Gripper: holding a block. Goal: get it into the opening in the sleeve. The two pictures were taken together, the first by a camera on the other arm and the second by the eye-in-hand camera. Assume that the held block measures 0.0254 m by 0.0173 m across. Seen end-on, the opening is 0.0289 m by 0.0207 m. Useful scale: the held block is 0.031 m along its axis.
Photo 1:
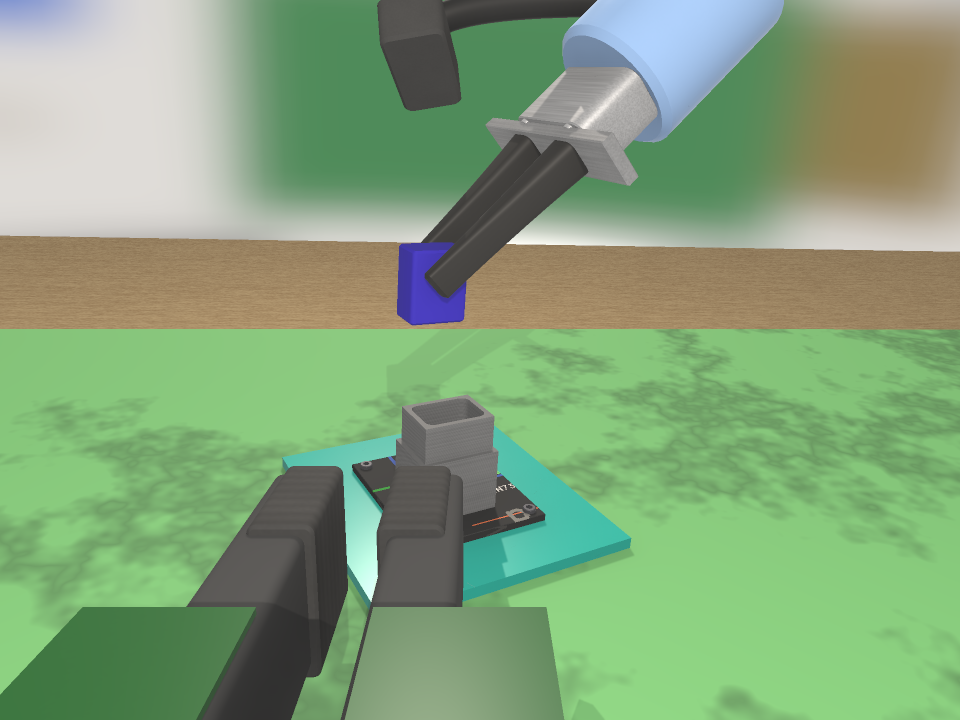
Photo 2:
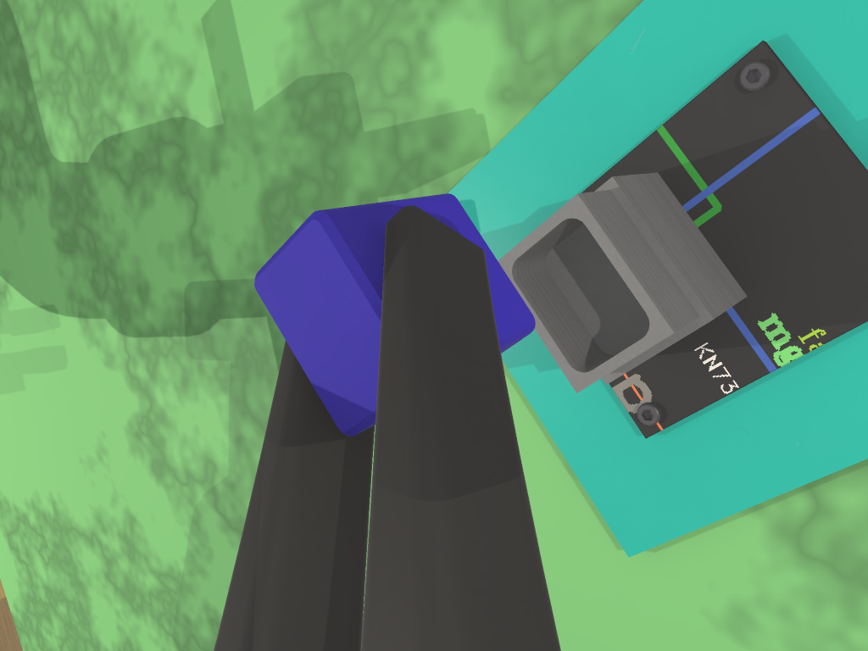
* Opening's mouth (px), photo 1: [447, 411]
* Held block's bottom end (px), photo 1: [430, 318]
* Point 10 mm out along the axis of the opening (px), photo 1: [448, 390]
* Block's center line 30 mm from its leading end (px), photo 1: [433, 249]
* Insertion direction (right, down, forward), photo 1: [-0.05, 0.93, 0.36]
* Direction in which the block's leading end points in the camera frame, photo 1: [-0.07, 0.94, 0.33]
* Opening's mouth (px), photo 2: [577, 296]
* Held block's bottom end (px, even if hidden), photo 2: [460, 285]
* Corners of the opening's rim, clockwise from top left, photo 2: [505, 268], [575, 210], [657, 328], [578, 378]
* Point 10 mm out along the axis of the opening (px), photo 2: [555, 305]
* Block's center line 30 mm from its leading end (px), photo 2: [335, 326]
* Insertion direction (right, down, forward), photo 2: [0.59, -0.20, 0.78]
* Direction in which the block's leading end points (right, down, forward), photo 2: [0.55, -0.22, 0.80]
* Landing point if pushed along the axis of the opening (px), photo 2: [575, 253]
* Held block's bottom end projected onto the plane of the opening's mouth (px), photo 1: [428, 409]
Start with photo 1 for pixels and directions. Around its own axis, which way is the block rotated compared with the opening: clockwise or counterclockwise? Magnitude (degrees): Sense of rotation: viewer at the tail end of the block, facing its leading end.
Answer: Clockwise, 1.4°
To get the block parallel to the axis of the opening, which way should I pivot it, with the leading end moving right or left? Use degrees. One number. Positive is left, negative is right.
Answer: -1.4
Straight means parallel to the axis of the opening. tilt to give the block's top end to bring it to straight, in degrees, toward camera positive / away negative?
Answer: +2.0°
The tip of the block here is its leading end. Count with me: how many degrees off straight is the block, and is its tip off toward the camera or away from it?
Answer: 2.0 degrees, toward the camera.
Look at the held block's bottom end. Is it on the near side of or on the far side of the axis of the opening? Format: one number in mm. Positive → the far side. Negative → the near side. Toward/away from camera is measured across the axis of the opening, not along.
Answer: 1.3
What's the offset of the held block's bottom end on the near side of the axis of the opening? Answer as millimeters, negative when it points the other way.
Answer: -1.3
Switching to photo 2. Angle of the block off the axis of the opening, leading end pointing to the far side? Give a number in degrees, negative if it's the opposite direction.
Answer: 1.7
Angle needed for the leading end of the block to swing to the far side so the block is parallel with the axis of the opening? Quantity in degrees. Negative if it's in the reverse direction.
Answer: -1.7
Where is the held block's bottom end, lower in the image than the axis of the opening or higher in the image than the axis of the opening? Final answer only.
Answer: Higher
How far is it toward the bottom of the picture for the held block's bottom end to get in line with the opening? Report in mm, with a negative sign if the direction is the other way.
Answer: 8.6
